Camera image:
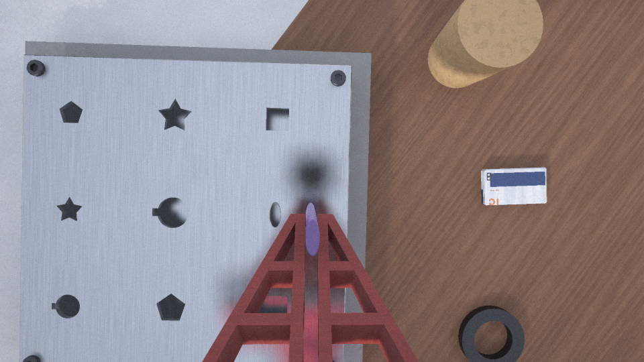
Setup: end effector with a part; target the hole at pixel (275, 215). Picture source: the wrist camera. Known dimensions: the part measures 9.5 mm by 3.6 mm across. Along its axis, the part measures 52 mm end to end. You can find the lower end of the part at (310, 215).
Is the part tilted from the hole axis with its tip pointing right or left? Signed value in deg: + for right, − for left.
-1

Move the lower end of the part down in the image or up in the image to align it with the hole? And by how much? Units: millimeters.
0.7 mm down

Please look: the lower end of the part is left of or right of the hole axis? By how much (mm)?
14.2 mm right

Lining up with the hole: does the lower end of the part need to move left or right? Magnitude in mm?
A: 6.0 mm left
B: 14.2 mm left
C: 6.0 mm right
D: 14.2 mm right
B

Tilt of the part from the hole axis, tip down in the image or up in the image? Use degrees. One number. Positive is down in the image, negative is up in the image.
-1
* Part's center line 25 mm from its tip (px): (311, 223)
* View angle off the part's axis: 6°
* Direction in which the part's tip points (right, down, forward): [-0.04, -0.03, 1.00]
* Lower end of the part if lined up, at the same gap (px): (273, 216)
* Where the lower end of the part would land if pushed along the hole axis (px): (310, 213)
